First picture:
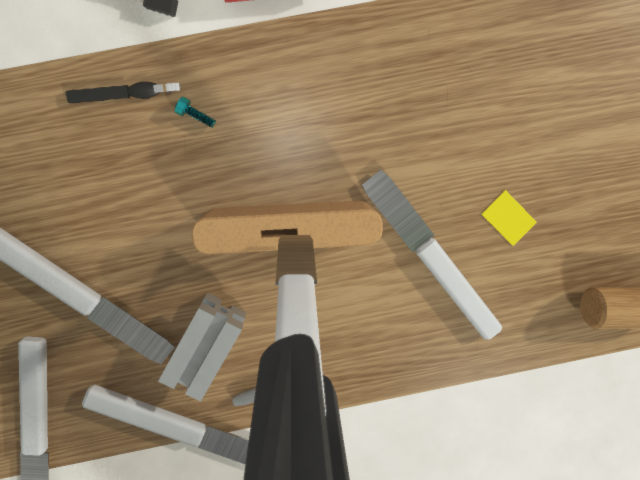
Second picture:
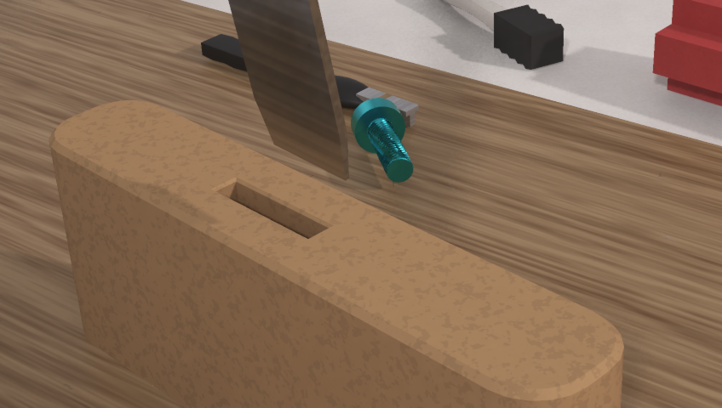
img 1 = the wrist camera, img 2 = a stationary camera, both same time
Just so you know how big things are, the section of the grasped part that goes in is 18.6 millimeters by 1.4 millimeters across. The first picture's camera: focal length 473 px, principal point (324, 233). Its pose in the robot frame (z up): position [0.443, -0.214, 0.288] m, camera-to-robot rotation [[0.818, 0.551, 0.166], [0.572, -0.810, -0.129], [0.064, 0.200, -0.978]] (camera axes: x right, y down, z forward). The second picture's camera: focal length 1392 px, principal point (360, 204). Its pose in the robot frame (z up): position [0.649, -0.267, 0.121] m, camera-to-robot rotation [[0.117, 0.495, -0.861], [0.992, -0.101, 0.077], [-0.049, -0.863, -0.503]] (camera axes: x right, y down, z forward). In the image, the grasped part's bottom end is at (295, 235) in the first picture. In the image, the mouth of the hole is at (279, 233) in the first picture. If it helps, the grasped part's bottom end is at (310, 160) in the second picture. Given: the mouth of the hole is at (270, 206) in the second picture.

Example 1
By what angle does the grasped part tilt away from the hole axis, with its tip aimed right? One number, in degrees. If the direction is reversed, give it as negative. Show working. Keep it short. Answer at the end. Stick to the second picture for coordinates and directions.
Tip at (310, 160)
20 mm back along its center line: (281, 40)
If it were straight, that would be at (300, 31)
The difference has a component of 20.4 px left
At about 7.45 px/mm, that's 20.4 / 7.45 = 2.7 mm
Its tail end leans asin(2.7 / 20) = 8° that way, so its tip points right
=> +8

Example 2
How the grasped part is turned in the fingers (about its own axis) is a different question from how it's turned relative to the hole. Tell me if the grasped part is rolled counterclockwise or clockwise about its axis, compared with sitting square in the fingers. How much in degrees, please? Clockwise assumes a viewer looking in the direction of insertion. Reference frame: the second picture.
clockwise, 20 degrees

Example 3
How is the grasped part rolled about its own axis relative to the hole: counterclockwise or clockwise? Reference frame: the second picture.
clockwise

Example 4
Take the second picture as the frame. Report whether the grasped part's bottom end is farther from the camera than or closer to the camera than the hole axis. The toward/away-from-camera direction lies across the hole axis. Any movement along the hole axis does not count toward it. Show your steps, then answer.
Tip at (310, 160), hole at (270, 206)
Gap along the axis ≈ 11.2 mm
Pushed straight in, it lands at (315, 227)
Its miss has a component of 24.9 px closer to the camera
Scale that way ≈ 3.42 px/mm
Offset = 24.9 / 3.42 = 7.3 mm
=> closer

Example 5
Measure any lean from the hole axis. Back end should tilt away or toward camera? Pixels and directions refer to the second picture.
away

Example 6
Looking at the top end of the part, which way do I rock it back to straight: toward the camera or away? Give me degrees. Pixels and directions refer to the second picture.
Away from the camera, 6°
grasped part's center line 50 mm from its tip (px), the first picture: (296, 275)
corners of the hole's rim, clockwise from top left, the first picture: (260, 230), (297, 228), (297, 235), (260, 237)
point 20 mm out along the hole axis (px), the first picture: (277, 240)
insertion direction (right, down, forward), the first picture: [-0.06, -0.20, 0.98]
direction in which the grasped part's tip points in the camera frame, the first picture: [-0.06, -0.37, 0.93]
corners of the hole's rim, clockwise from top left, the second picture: (215, 188), (235, 178), (329, 225), (308, 236)
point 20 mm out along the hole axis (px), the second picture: (259, 86)
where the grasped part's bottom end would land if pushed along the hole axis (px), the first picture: (295, 231)

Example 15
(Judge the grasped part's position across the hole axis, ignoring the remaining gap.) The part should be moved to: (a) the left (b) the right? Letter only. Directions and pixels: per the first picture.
a

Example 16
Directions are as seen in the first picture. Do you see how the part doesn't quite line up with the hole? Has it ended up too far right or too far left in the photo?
It's ended up too far right.
